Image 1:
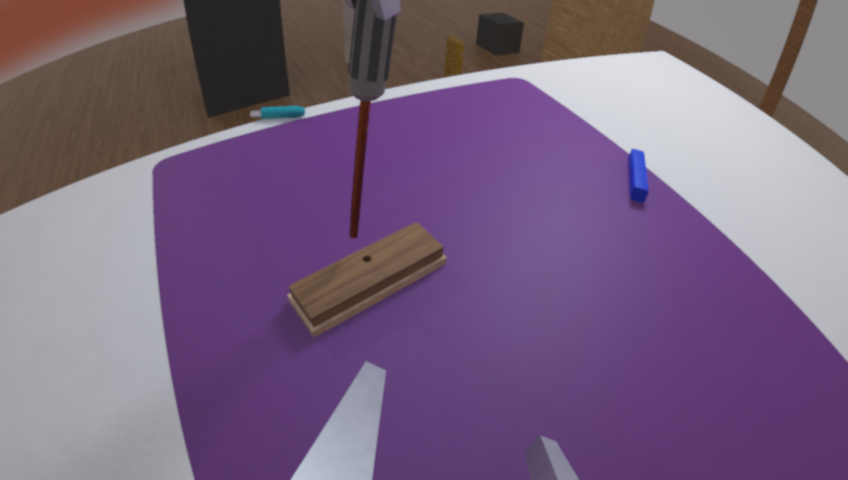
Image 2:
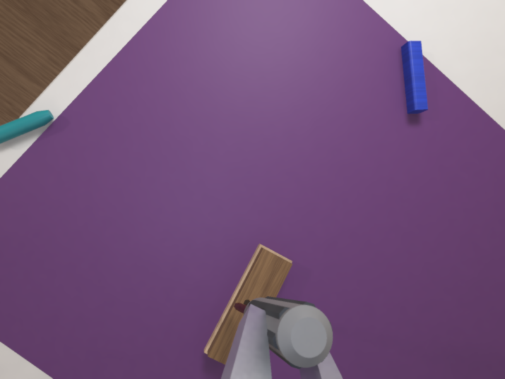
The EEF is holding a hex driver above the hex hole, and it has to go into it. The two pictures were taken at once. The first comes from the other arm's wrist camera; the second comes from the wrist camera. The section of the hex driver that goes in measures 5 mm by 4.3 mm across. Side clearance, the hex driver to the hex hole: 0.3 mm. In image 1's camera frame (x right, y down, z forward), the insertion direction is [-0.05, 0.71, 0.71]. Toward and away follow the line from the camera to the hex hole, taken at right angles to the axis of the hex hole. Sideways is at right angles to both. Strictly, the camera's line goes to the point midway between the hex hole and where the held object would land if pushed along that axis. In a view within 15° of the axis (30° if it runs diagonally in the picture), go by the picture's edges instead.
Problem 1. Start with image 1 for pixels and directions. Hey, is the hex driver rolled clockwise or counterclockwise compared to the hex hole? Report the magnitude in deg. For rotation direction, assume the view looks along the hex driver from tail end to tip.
Hard to tell from this view: somewhere between 5.0° clockwise and 29.0° counterclockwise. A closer look or another angle would help.
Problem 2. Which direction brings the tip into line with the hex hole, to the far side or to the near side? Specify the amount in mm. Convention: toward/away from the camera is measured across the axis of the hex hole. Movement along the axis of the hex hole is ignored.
near side, 5.9 mm
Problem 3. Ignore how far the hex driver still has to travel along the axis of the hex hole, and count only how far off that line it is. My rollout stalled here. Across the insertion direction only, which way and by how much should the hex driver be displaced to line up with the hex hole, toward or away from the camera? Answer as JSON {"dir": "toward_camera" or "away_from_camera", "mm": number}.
{"dir": "toward_camera", "mm": 5.9}
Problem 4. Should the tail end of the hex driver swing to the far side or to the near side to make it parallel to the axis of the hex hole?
near side
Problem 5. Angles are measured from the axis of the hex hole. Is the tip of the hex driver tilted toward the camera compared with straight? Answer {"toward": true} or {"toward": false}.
{"toward": true}
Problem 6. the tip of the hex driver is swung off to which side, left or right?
left
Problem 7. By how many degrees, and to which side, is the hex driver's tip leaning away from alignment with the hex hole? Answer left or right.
7.4 degrees, left
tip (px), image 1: [353, 236]
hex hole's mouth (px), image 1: [367, 258]
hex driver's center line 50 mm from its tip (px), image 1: [360, 148]
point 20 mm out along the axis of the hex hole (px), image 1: [365, 232]
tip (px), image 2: [237, 306]
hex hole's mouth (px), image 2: [247, 303]
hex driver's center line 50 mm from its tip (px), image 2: [250, 311]
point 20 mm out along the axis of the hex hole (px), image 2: [251, 311]
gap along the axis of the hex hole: 11.8 mm
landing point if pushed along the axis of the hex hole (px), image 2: [235, 301]
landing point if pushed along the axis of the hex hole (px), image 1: [354, 251]
